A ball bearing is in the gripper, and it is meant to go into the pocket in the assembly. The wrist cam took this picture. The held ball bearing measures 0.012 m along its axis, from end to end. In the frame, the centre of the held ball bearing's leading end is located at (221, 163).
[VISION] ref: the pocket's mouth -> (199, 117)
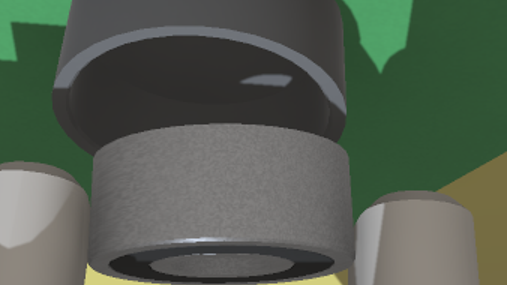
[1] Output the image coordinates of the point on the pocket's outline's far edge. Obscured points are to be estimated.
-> (195, 179)
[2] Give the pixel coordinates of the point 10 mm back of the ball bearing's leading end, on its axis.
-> (221, 246)
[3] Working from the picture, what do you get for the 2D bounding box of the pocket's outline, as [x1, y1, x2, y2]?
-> [69, 37, 329, 180]
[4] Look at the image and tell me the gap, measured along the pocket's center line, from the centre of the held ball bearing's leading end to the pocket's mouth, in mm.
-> 4.0
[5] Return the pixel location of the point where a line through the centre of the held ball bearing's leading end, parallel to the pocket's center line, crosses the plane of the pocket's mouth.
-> (222, 136)
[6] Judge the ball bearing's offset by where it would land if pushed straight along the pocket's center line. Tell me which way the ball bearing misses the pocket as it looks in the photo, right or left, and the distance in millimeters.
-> Right, 3.1 millimeters
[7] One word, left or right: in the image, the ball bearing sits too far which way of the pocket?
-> right
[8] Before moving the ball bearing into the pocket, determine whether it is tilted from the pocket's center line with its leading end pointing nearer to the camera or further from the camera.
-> Nearer
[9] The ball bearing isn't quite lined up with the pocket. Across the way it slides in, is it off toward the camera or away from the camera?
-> away
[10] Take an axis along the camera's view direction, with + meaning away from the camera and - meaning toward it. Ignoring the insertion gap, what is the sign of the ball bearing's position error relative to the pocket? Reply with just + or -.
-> +
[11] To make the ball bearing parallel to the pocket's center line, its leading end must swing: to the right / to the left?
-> Right
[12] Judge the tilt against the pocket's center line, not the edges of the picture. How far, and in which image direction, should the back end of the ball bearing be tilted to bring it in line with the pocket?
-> 4° to the left
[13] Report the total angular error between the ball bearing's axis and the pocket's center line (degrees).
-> 14
